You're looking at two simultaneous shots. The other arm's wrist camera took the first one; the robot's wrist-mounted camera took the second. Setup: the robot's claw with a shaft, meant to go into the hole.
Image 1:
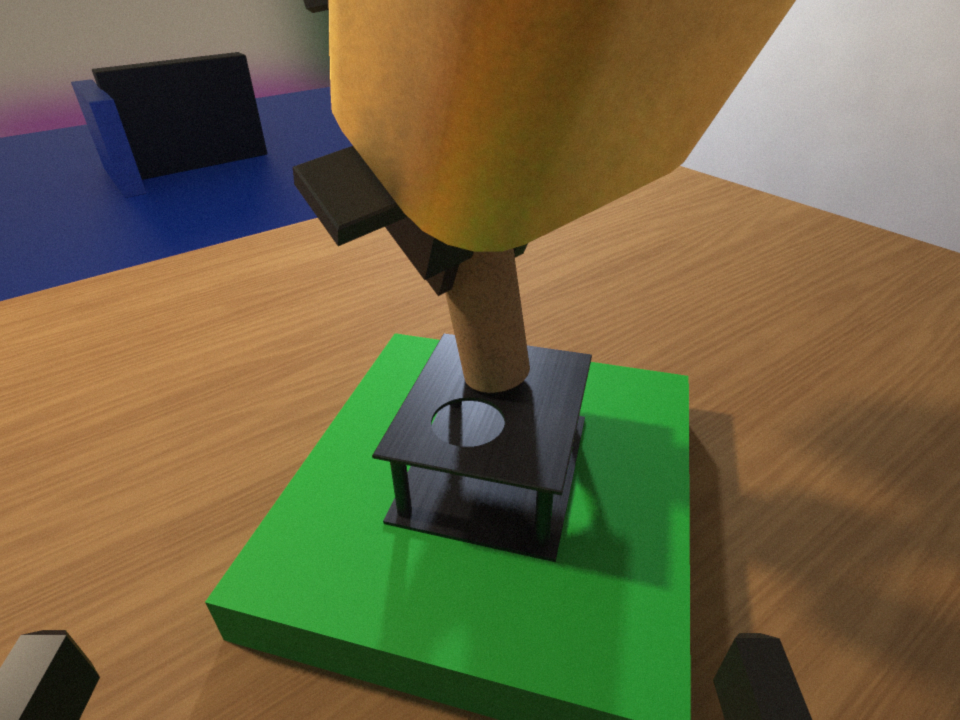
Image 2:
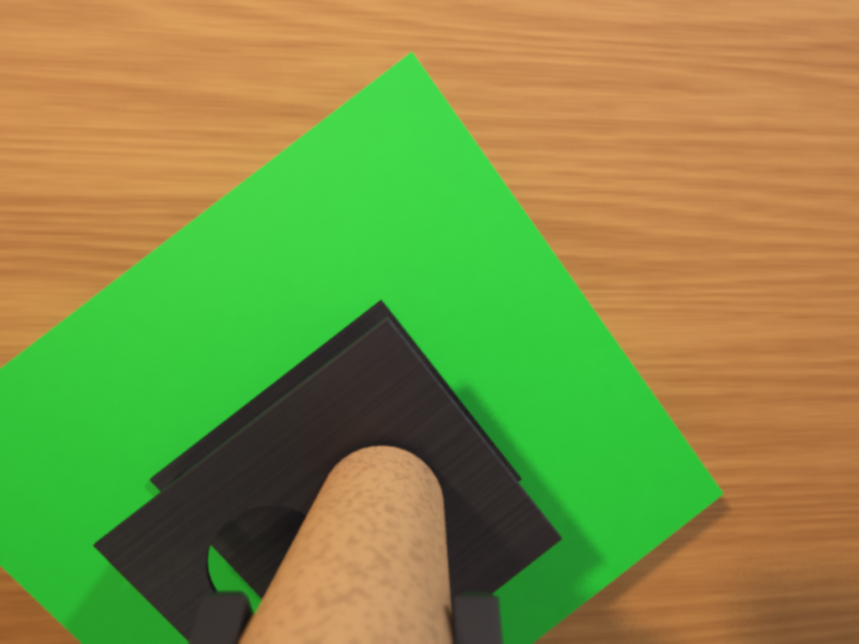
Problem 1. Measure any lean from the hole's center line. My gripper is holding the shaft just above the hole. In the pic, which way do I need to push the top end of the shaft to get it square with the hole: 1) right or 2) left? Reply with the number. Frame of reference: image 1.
1
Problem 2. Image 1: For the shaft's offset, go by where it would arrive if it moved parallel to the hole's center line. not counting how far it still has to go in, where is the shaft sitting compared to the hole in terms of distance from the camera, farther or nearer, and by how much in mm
farther, 22.0 mm
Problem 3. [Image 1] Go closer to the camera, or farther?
Closer.
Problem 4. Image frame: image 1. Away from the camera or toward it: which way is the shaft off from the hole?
away
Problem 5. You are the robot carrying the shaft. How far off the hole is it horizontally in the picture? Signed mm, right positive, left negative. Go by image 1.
+9.8 mm
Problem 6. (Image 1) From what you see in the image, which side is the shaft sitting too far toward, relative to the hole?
The right
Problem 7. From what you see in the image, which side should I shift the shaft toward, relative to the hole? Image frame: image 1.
The left
